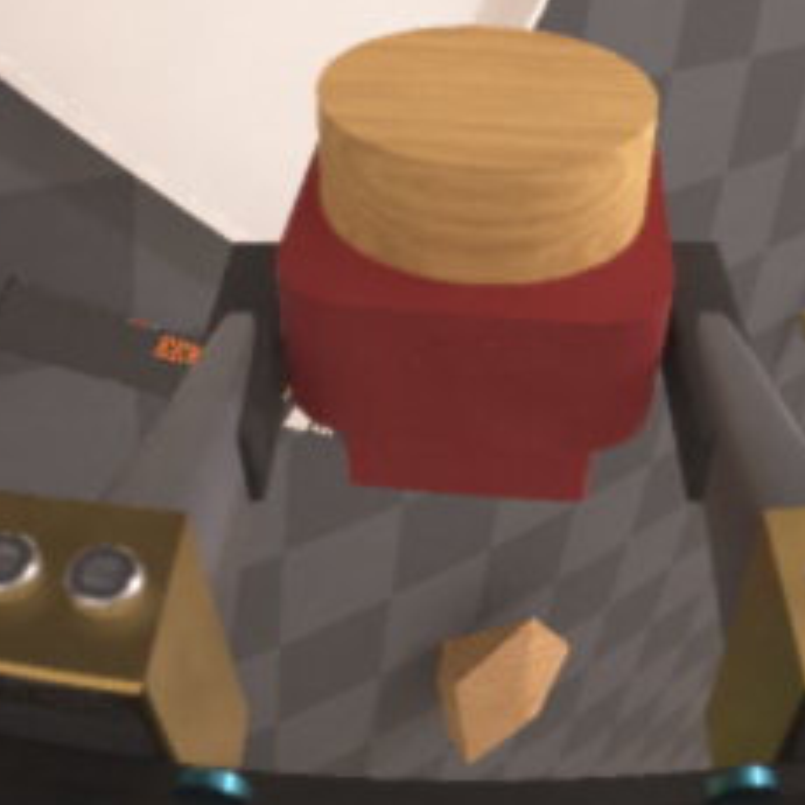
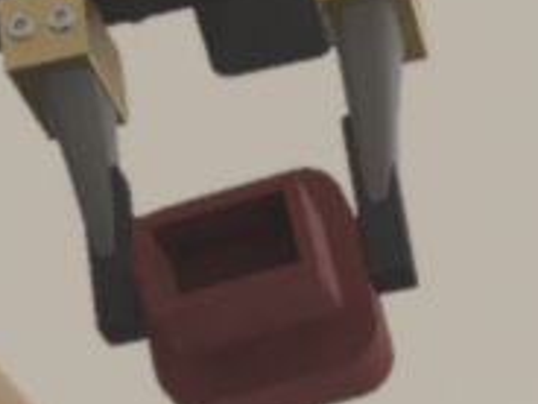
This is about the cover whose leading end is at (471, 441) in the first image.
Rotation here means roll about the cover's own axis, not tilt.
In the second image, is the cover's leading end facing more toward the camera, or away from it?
Toward

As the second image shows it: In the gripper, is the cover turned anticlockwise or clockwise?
Anticlockwise

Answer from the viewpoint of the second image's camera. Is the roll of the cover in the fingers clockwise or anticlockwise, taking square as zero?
Anticlockwise

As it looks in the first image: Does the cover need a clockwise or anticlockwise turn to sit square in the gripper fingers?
Anticlockwise

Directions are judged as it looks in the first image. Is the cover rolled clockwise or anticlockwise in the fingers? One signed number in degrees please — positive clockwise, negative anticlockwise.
4
